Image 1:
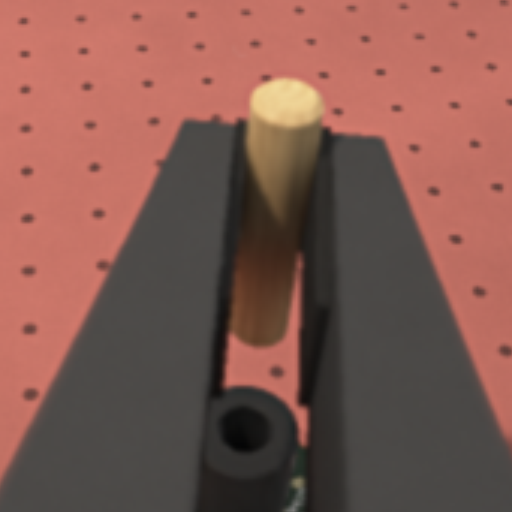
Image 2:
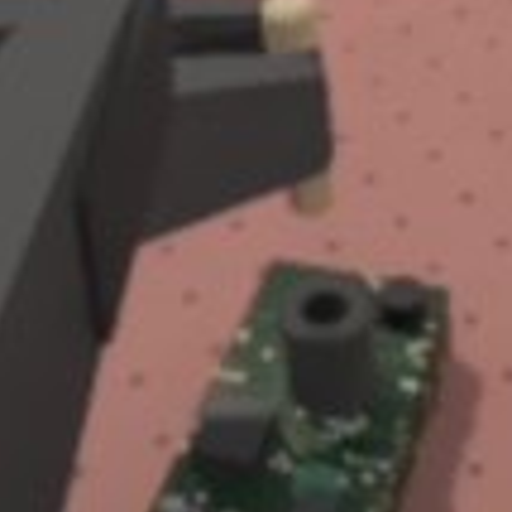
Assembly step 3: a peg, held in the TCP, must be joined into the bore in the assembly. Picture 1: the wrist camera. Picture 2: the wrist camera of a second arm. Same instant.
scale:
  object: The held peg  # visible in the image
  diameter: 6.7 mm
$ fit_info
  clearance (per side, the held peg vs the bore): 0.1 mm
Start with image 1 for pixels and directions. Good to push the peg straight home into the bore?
Yes. It's lined up and straight, so guide it straight in.

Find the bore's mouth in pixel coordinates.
(245, 428)

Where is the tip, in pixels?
(258, 328)

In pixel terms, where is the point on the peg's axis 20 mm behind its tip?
(274, 202)

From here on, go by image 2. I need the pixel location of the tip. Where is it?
(312, 204)

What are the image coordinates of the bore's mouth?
(324, 307)

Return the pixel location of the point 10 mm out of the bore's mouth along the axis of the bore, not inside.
(318, 258)

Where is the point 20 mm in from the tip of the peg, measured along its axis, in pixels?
(298, 87)

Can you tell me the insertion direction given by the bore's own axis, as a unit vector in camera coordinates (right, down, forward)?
[0.06, 0.79, 0.62]

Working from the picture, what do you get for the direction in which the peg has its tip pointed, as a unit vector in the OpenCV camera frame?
[0.06, 0.79, 0.62]

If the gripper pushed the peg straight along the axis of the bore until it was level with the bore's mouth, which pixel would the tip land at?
(324, 307)

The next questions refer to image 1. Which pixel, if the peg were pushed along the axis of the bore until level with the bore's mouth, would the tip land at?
(245, 428)
